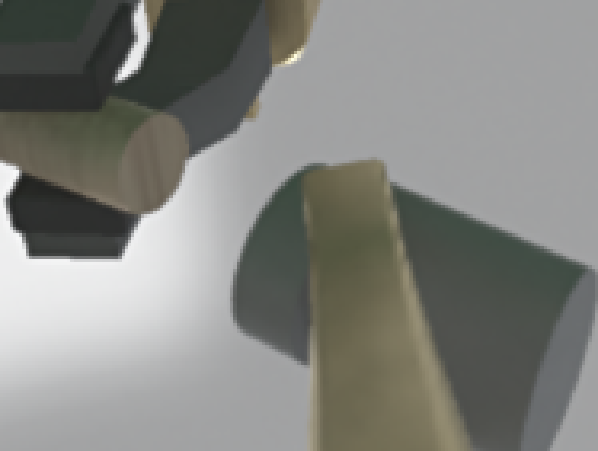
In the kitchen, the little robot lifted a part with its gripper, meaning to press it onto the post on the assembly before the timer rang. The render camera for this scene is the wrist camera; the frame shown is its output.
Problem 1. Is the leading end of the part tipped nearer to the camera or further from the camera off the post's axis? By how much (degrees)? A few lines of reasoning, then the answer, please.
Leading end at [285, 249]
30 mm back along its center line: [516, 359]
If it were straight, that would be at [515, 334]
The difference has a component of 12.7 px further from the camera
At about 3.54 px/mm, that's 12.7 / 3.54 = 3.6 mm
Its tail end leans asin(3.6 / 30) = 7° that way, so its leading end points nearer to the camera
Answer: 7° nearer
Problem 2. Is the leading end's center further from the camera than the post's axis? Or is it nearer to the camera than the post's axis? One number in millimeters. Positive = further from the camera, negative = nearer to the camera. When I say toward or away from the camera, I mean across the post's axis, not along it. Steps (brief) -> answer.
Leading end at [285, 249], post at [154, 165]
Gap along the axis ≈ 25.9 mm
Pushed straight on, it lands at [122, 189]
Its miss has a component of 22.2 px nearer to the camera
Scale that way ≈ 4.84 px/mm
Offset = 22.2 / 4.84 = 4.6 mm
Answer: -4.6
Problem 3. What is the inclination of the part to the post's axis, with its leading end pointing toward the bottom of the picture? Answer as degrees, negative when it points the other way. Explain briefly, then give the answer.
Leading end at [285, 249]
30 mm back along its center line: [516, 359]
If it were straight, that would be at [515, 334]
The difference has a component of 23.7 px toward the bottom of the picture
At about 9.48 px/mm, that's 23.7 / 9.48 = 2.5 mm
Its tail end leans asin(2.5 / 30) = 5° that way, so its leading end points toward the top of the picture
Answer: -5
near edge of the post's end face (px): [123, 153]
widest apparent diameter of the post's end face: 105 px
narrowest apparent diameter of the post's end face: 64 px
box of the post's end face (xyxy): [118, 114, 188, 215]
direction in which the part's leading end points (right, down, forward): [-0.80, -0.40, 0.45]
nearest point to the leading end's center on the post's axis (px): [316, 222]
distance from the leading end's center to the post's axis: 6.3 mm
